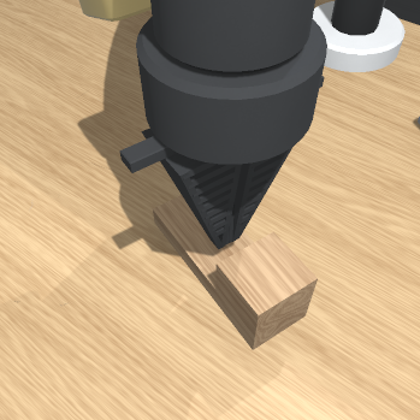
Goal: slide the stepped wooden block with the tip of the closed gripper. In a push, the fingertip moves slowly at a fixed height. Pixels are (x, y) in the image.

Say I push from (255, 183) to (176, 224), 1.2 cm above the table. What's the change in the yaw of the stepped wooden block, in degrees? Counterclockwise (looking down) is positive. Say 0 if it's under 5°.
31
